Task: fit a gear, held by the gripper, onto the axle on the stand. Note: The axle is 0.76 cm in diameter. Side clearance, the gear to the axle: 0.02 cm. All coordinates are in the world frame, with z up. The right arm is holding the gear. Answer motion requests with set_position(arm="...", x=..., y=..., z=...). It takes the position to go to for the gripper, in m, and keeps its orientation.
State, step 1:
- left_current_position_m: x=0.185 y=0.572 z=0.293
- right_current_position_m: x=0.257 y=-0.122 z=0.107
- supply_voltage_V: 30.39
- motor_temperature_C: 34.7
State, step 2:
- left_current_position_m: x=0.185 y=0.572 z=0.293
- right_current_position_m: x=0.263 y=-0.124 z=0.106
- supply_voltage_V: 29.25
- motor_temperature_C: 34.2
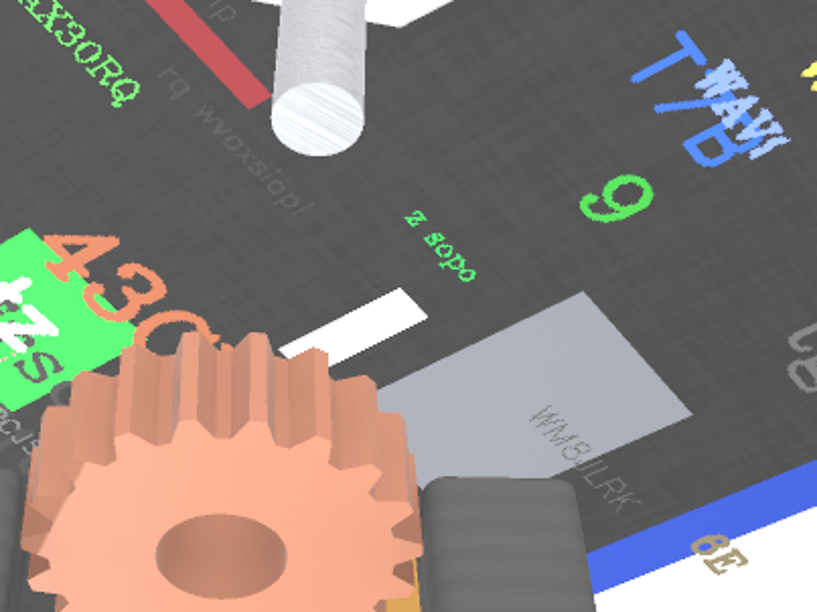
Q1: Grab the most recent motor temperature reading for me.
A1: 34.2 C
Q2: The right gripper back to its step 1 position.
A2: set_position(arm="right", x=0.257, y=-0.122, z=0.107)
